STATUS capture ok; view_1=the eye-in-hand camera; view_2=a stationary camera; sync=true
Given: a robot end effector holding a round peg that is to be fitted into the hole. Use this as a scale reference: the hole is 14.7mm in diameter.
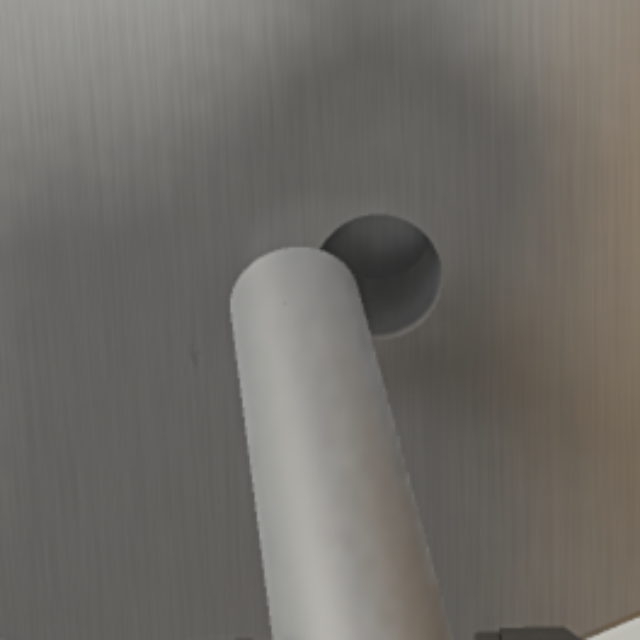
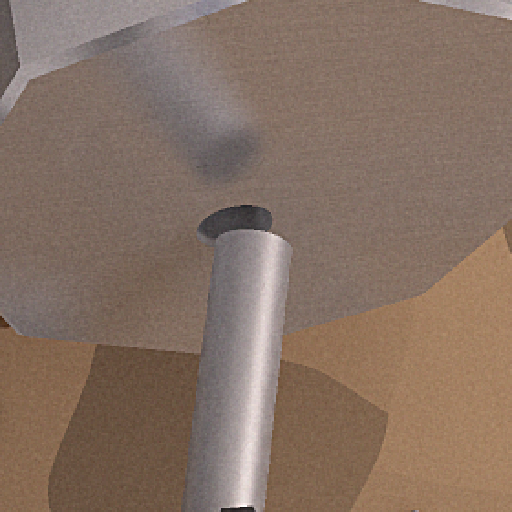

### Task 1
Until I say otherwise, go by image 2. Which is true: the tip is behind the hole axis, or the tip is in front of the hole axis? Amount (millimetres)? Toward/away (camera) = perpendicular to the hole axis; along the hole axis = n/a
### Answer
In front, 8.5 mm

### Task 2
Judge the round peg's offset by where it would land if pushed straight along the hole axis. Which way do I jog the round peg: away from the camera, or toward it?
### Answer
away

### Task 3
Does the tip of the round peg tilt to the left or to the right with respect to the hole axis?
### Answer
Right

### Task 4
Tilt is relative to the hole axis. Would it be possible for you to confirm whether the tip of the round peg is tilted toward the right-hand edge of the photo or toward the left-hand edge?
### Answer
It is tilted toward the right-hand edge.

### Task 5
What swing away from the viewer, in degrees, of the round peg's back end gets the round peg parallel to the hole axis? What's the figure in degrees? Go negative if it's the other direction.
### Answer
-4

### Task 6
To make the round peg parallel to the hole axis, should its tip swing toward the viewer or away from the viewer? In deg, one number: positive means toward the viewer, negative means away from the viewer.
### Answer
-4
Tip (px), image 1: [295, 302]
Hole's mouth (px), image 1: [377, 277]
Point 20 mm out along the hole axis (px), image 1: [378, 326]
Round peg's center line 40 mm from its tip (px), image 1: [344, 553]
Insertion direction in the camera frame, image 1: [-0.04, -0.20, 0.98]
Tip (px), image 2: [253, 246]
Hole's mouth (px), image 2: [234, 226]
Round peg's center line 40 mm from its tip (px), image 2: [228, 456]
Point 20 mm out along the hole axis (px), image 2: [257, 317]
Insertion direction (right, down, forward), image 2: [-0.10, -0.83, 0.55]
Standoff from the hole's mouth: 10.2 mm
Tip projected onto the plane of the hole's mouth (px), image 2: [241, 200]
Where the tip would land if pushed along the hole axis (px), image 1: [299, 279]
